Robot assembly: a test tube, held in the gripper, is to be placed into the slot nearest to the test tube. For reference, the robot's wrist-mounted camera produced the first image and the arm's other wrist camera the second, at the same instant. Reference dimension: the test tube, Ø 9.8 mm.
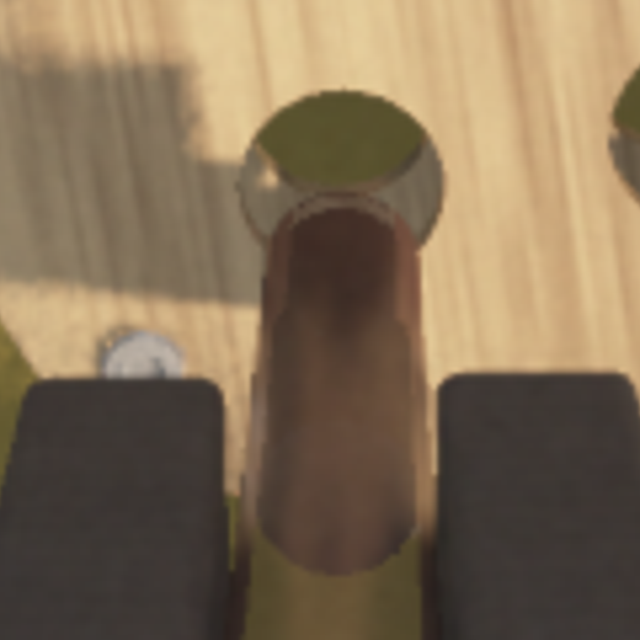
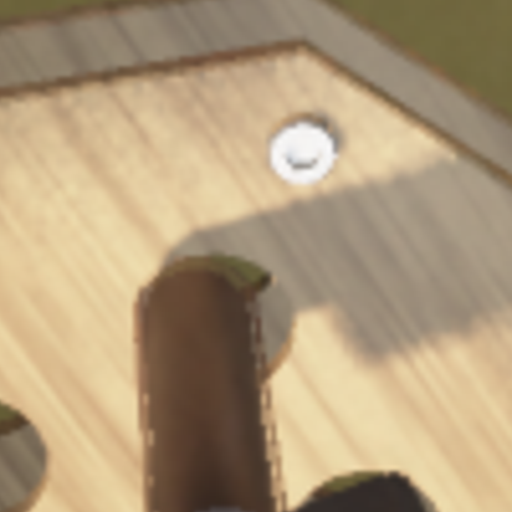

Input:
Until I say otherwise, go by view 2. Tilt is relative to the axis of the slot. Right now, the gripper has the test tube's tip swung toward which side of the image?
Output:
Left
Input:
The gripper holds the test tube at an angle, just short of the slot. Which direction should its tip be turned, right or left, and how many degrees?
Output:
Right, 2 degrees
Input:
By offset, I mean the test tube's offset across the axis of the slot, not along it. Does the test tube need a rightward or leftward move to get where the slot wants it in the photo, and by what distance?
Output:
Rightward, 1.4 mm
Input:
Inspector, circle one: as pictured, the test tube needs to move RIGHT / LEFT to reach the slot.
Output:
Right
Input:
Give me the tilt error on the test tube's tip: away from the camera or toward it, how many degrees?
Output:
Toward the camera, 2°
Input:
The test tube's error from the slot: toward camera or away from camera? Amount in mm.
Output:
Toward camera, 3.5 mm.
